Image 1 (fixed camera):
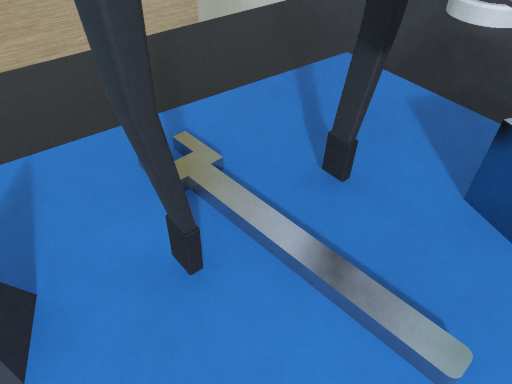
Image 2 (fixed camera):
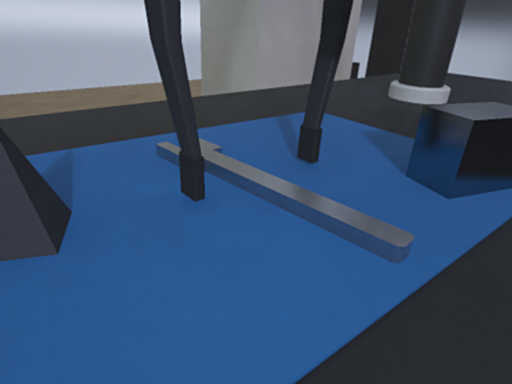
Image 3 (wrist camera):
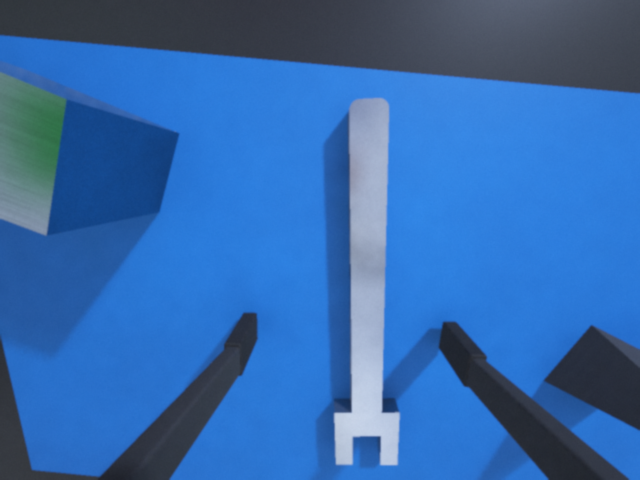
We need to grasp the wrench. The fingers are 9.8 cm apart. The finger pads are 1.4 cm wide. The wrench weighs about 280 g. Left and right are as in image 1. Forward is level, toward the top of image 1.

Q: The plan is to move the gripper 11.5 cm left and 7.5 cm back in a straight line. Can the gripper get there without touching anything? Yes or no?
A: No
